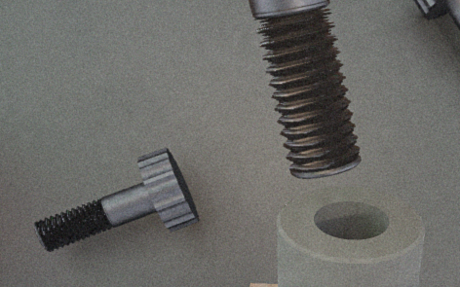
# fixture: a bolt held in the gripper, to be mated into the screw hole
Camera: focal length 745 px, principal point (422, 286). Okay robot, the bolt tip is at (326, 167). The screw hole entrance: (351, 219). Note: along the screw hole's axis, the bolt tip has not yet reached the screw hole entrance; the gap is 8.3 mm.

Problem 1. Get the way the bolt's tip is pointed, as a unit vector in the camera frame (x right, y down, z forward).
[0.16, 0.89, 0.42]
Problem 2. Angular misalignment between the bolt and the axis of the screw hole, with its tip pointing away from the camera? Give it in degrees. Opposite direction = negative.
-11.4
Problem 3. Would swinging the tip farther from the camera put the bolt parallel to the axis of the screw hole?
yes
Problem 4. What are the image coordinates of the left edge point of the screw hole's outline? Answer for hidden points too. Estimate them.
(313, 218)
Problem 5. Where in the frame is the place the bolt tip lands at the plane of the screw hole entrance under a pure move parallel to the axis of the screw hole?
(324, 233)
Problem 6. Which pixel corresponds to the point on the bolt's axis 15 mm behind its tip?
(294, 21)
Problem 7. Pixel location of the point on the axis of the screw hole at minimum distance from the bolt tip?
(355, 155)
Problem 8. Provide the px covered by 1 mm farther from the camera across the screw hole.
4.3
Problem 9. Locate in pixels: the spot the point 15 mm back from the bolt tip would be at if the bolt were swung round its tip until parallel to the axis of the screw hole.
(330, 25)
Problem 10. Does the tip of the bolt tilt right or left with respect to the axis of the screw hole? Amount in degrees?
right, 13.8°
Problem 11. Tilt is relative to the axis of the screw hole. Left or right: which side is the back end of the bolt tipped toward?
Left
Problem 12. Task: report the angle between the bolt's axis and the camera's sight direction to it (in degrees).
75.5°
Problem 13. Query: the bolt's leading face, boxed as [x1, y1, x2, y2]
[291, 156, 361, 179]
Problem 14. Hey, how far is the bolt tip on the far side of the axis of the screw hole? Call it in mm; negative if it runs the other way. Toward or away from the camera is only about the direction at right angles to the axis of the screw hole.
-3
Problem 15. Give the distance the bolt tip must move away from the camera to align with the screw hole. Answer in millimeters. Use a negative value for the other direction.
+3
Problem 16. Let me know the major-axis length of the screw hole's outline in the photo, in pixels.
75 px
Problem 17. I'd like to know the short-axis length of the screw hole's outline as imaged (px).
38 px
